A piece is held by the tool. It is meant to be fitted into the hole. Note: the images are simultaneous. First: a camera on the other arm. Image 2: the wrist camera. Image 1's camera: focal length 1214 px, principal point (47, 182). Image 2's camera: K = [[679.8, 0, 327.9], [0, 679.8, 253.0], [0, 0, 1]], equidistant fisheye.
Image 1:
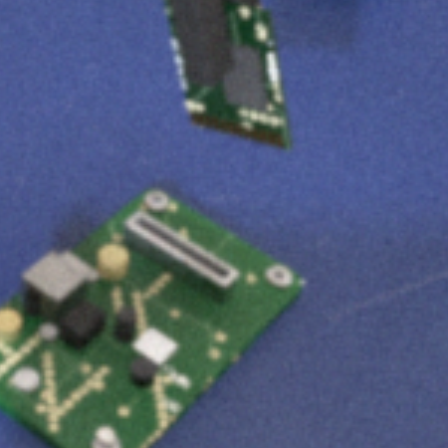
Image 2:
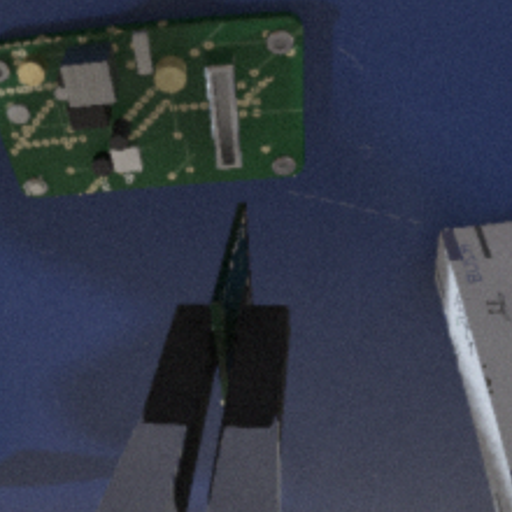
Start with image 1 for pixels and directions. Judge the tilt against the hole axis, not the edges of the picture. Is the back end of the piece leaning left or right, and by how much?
Left, 19°
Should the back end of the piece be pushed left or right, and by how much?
Right, 19°
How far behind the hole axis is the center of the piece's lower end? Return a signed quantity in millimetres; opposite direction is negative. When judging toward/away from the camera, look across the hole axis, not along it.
-0.1
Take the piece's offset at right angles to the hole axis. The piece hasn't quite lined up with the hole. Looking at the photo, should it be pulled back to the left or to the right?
It should be pulled back to the left.
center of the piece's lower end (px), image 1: (241, 136)
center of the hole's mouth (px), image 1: (181, 246)
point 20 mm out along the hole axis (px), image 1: (193, 184)
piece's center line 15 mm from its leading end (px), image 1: (229, 78)
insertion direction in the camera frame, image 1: [-0.06, 0.73, 0.68]
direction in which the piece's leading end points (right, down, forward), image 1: [0.25, 0.77, 0.58]
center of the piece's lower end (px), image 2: (246, 258)
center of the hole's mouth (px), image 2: (224, 121)
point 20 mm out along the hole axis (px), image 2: (224, 178)
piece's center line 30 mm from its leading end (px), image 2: (225, 355)
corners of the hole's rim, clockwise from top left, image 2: (212, 73), (226, 72), (235, 164), (222, 165)
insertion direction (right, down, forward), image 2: [-0.12, -0.74, 0.66]
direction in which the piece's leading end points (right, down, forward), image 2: [0.01, -0.51, 0.86]
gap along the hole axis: 36.3 mm
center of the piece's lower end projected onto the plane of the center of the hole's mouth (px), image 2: (241, 143)
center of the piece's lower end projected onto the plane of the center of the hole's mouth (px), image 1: (214, 254)
